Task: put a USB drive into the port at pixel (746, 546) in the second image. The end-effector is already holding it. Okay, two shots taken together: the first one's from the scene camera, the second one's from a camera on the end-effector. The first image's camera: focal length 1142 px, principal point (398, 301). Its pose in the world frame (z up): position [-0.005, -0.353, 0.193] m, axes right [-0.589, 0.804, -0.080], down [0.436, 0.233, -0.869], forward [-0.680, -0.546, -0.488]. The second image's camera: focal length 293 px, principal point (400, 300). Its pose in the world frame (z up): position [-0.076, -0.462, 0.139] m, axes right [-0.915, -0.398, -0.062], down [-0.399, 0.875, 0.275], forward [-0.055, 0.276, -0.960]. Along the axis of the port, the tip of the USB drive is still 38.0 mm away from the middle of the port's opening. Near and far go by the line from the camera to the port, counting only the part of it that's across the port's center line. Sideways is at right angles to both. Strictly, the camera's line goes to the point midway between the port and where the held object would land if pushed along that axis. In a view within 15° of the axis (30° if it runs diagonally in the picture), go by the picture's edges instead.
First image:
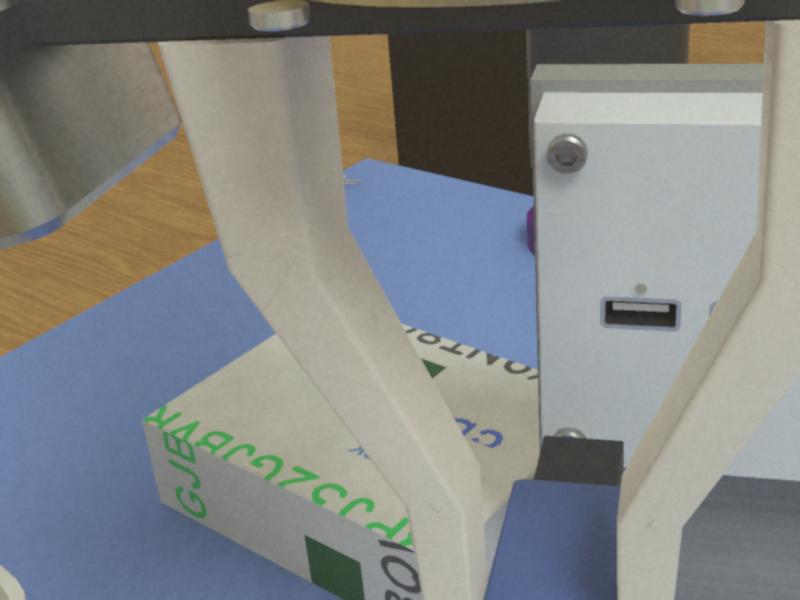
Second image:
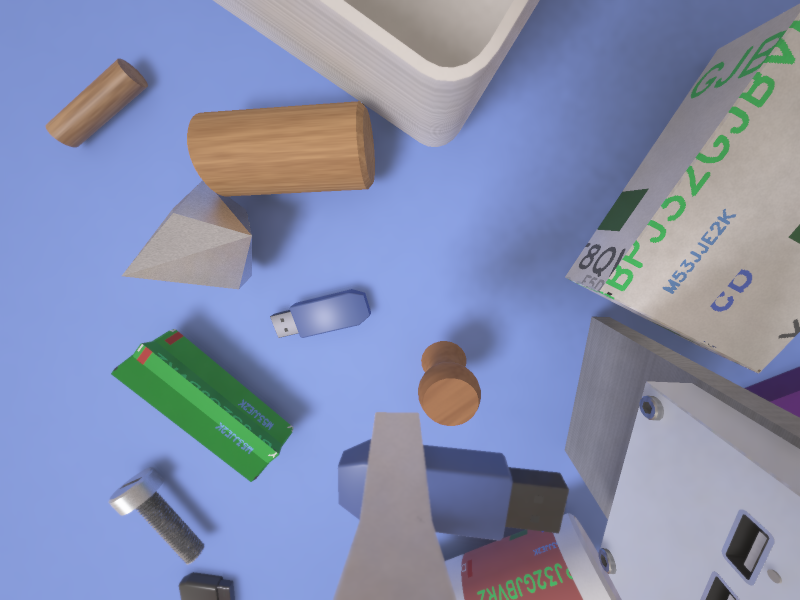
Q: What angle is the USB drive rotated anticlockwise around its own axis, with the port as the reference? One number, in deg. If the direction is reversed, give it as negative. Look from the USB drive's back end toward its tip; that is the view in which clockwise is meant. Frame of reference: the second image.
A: 1
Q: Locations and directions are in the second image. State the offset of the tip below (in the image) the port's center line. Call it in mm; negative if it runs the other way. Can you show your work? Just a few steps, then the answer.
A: Tip at (560, 502), port at (746, 546)
Gap along the axis ≈ 38.0 mm
Pushed straight in, it lands at (746, 515)
Its miss has a component of 36.8 px toward the top of the picture
Scale that way ≈ 6.76 px/mm
Offset = 36.8 / 6.76 = 5.4 mm
Answer: -5.4
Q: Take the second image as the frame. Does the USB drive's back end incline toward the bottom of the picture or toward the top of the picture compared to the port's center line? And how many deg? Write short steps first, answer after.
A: Tip at (560, 502)
30 mm back along its center line: (422, 486)
If it were straight, that would be at (421, 493)
The difference has a component of 7.2 px toward the top of the picture
At about 5.3 px/mm, that's 7.2 / 5.3 = 1.4 mm
Its back end leans asin(1.4 / 30) = 3° that way, so its tip points toward the bottom of the picture
Answer: Up, 3°
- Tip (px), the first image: (583, 448)
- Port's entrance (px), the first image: (640, 313)
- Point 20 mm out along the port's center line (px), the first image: (633, 375)
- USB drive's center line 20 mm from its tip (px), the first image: (566, 540)
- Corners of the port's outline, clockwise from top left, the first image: (604, 300), (676, 303), (675, 327), (604, 324)
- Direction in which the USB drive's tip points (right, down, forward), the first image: [0.25, -0.53, 0.81]
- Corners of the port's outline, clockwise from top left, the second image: (743, 512), (770, 537), (748, 581), (725, 555)
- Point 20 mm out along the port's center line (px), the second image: (646, 539)
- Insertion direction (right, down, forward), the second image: [1.00, 0.03, -0.06]
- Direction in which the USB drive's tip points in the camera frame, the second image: [0.99, 0.06, -0.09]
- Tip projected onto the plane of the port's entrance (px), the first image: (603, 321)
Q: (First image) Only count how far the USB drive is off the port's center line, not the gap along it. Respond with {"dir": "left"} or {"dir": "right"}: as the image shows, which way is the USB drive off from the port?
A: {"dir": "left"}
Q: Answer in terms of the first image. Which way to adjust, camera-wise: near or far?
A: Near.
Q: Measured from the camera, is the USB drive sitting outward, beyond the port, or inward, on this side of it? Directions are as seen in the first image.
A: Outward
